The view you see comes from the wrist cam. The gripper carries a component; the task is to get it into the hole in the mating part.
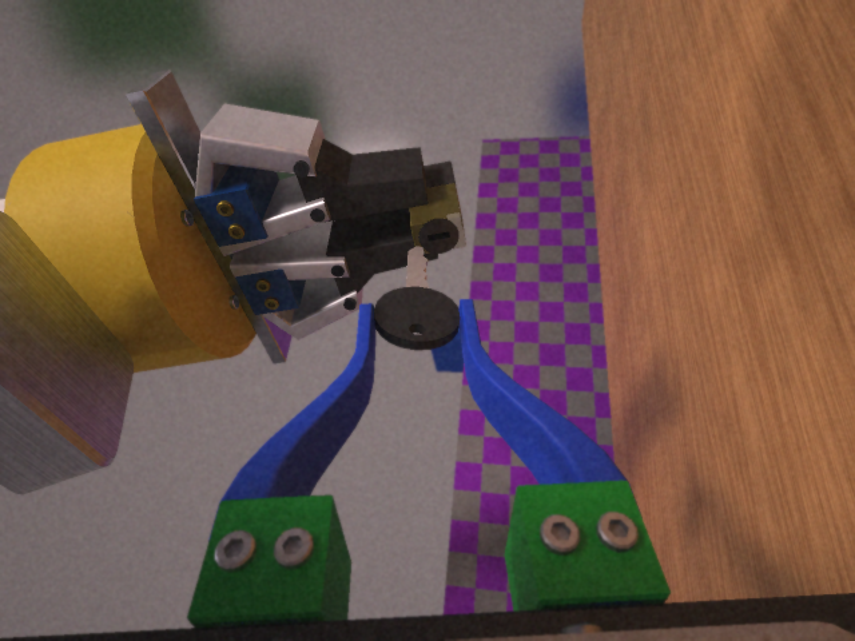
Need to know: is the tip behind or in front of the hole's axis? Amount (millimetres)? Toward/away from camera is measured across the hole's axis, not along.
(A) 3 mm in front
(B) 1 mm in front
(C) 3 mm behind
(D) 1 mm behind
D
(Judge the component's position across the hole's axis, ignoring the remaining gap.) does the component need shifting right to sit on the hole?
yes
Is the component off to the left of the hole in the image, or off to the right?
It's off to the left.
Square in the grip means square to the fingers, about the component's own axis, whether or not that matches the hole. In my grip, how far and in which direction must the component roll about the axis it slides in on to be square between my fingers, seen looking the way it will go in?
6° counterclockwise
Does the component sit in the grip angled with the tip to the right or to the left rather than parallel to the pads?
right
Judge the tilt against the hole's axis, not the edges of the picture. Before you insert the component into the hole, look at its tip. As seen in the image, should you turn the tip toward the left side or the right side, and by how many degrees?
The left side, 3 degrees
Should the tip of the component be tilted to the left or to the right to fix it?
The tip should be tilted to the left.
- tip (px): (418, 249)
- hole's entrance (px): (438, 236)
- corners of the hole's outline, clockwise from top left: (427, 235), (449, 231), (450, 237), (428, 241)
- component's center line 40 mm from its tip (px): (416, 338)
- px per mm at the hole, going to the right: 3.3
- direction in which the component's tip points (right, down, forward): [0.01, -0.65, 0.76]
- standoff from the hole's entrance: 5 mm
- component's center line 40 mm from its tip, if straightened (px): (424, 340)
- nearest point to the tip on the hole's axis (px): (439, 244)
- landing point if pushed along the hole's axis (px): (418, 241)
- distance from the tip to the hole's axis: 6 mm
